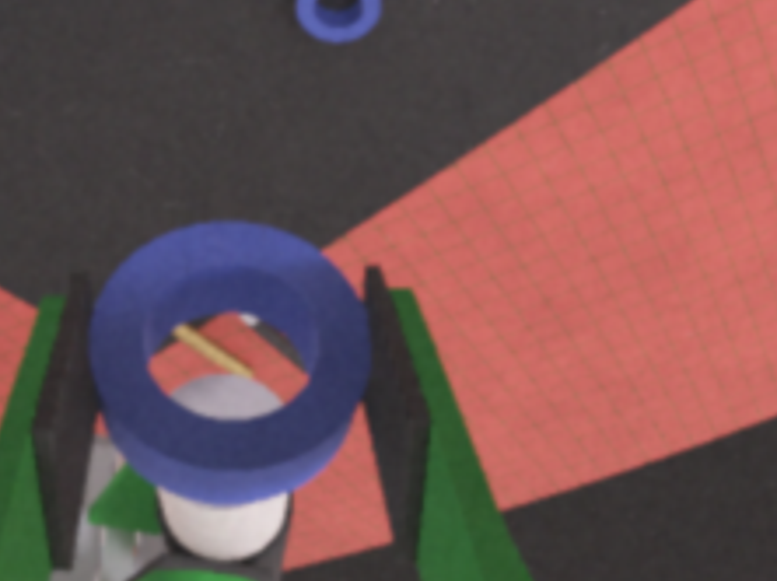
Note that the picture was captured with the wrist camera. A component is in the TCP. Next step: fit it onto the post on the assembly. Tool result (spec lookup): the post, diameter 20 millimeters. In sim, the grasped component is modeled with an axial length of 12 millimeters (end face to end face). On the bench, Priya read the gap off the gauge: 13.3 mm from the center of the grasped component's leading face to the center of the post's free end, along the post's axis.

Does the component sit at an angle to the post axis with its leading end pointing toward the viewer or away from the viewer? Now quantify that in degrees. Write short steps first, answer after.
If it were straight, the component would be seen about 21° from end-on
It's seen about 26° from end-on
Its rear end leans 26 - 21 = 5° away from the viewer, so its leading end points toward the viewer
=> 5° toward
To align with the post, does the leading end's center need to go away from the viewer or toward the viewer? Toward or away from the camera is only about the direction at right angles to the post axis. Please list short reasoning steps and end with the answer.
Leading end at (227, 383), post at (221, 440)
Gap along the axis ≈ 13.3 mm
Pushed straight on, it lands at (228, 417)
Its miss has a component of 22.9 px away from the viewer
Scale that way ≈ 6.83 px/mm
Offset = 22.9 / 6.83 = 3.4 mm
=> Toward
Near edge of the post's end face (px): (224, 511)
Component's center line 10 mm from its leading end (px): (230, 346)
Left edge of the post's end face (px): (148, 443)
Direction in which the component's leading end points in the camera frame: [-0.03, 0.62, 0.79]
